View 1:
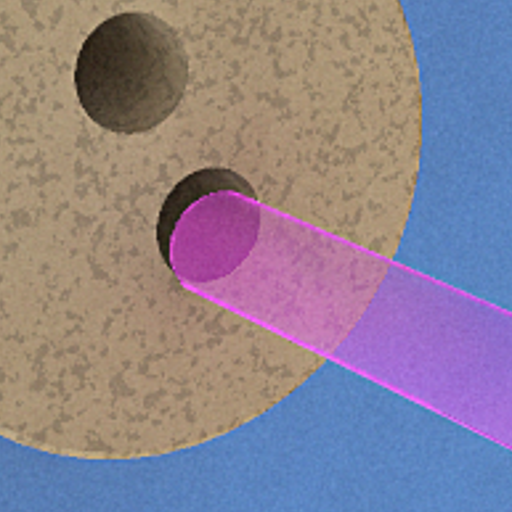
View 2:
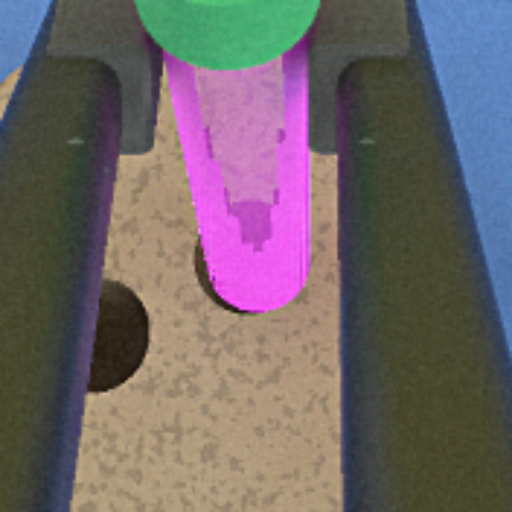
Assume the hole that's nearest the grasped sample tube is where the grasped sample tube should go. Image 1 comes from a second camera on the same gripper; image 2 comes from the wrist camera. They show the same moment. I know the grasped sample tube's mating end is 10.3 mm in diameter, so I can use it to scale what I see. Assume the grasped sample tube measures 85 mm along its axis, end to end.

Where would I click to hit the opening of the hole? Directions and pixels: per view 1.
[209, 224]
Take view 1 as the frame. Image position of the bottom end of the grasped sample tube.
[209, 239]
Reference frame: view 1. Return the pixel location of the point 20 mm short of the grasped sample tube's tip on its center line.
[354, 306]
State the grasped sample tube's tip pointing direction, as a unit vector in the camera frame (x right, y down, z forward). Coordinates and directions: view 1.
[-0.79, -0.28, 0.54]
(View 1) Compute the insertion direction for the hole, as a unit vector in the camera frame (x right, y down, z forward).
[-0.72, -0.16, 0.67]
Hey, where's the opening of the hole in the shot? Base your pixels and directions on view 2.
[249, 256]
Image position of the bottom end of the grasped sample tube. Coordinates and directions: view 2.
[258, 262]
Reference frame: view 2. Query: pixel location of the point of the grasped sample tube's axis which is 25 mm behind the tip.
[251, 191]
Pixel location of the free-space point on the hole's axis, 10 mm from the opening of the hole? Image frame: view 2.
[231, 243]
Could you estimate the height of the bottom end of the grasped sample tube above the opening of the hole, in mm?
1.0
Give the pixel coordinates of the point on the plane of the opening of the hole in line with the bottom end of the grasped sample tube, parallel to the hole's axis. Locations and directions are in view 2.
[260, 263]
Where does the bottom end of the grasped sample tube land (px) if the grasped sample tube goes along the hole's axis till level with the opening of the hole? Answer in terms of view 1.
[204, 237]
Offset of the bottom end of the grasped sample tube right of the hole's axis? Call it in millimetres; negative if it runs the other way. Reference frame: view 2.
1.1
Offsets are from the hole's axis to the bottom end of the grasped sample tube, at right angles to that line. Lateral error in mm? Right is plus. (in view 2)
1.1 mm
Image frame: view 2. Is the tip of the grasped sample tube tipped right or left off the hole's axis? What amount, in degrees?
7.7° left
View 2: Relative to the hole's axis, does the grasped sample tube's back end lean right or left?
right
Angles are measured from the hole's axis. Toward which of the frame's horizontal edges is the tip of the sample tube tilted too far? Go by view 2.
Toward the bottom edge
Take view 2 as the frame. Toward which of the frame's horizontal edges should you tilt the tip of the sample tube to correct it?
Toward the top edge
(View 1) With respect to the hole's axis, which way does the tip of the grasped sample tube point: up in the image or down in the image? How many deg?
3.6° up
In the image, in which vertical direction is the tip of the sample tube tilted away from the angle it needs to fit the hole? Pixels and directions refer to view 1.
Up
